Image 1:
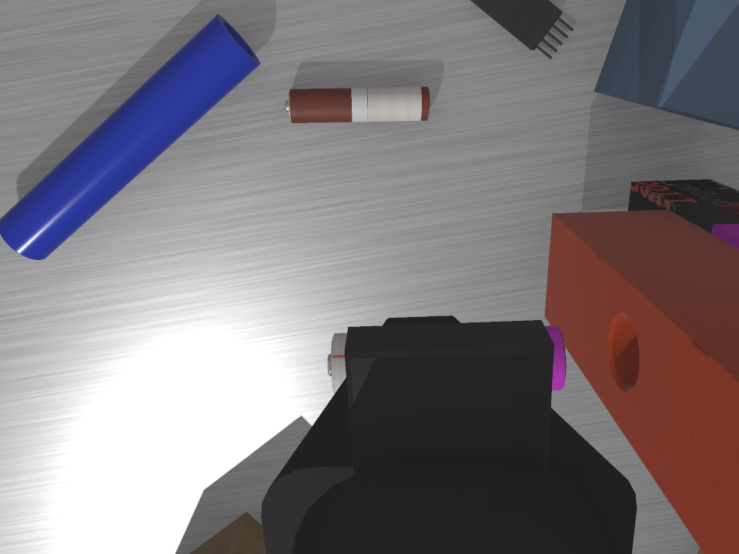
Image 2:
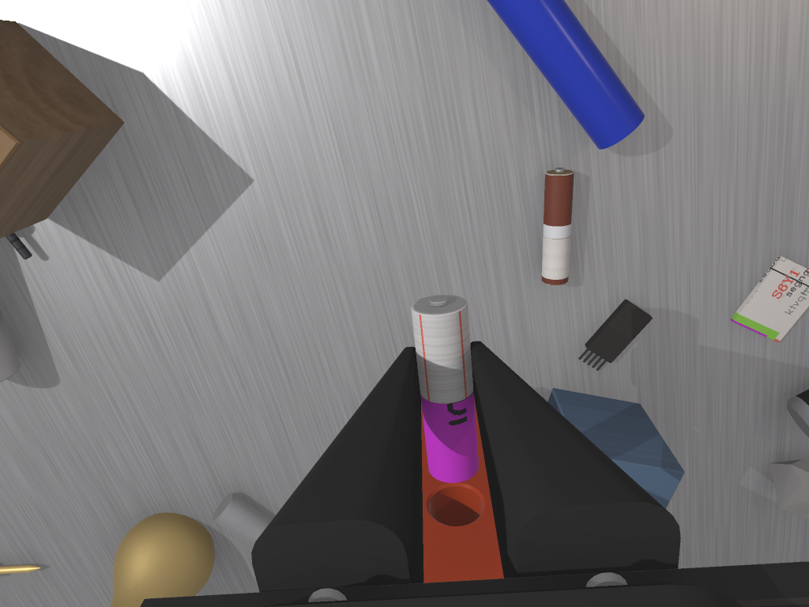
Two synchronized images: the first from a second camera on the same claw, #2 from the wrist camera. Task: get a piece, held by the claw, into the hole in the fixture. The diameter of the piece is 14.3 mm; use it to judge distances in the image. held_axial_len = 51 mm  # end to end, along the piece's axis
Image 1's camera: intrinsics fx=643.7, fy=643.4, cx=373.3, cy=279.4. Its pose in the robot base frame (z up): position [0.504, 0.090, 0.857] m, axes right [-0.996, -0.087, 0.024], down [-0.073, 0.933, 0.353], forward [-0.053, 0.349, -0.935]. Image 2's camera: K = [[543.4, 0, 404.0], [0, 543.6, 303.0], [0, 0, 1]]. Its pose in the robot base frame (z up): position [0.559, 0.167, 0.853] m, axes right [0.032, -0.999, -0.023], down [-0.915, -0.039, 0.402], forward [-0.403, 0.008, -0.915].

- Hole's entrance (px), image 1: (622, 352)
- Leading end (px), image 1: (558, 357)
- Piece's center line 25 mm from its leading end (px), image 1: (445, 361)
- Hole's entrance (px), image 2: (455, 503)
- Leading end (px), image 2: (453, 467)
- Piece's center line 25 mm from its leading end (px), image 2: (446, 390)
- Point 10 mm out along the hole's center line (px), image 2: (454, 477)
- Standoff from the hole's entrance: 14.7 mm
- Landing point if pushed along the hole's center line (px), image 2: (455, 506)
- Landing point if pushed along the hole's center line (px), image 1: (625, 355)

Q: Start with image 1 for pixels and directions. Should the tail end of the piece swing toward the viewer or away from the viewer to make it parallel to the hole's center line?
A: Toward

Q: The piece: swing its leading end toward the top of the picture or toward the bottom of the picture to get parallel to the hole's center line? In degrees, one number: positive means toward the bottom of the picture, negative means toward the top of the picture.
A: 0

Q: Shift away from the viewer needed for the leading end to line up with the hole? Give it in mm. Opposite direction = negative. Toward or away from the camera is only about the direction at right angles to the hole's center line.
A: 1.2

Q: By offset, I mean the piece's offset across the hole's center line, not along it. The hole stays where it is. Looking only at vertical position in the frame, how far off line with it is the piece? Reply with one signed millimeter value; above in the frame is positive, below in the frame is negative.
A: -0.7 mm

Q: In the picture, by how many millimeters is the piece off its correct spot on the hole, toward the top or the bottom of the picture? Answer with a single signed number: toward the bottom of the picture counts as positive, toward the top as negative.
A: +0.7 mm
